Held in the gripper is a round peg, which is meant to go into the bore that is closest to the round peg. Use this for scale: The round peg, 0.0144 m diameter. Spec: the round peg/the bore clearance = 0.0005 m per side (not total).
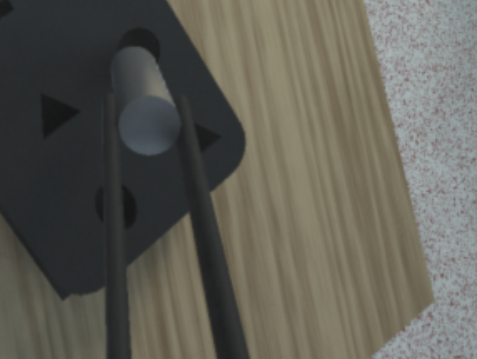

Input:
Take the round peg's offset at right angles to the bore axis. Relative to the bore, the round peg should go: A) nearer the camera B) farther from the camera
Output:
B
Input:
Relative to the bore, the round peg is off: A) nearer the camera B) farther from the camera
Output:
A
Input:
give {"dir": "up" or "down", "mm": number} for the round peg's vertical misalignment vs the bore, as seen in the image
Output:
{"dir": "down", "mm": 5.7}
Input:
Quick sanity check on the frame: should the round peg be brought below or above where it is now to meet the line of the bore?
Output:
Above
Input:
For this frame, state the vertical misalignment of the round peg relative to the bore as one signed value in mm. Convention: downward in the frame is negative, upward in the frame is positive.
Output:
-5.7 mm
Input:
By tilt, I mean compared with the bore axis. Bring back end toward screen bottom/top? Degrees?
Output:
Toward screen top, 14°
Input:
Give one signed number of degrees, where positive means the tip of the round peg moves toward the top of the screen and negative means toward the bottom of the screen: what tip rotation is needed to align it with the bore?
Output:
-14
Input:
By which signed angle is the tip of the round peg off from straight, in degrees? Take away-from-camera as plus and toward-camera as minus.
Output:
+15°
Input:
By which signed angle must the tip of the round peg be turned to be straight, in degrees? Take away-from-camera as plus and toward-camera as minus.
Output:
-15°
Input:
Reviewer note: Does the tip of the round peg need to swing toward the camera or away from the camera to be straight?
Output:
The tip needs to swing 15° toward the camera.
